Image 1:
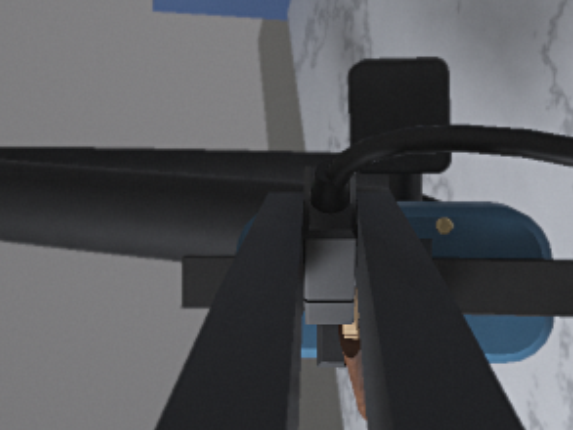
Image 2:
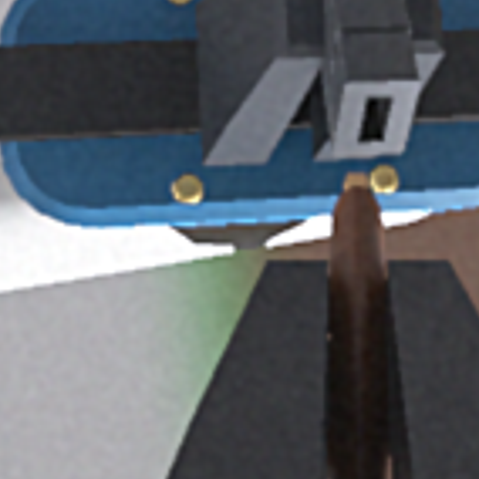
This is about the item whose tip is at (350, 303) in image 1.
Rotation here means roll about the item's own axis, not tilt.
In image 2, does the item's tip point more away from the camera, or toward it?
Away

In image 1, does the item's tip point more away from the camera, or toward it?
Toward

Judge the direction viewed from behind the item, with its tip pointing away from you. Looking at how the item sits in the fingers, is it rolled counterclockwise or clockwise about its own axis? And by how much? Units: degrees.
0°
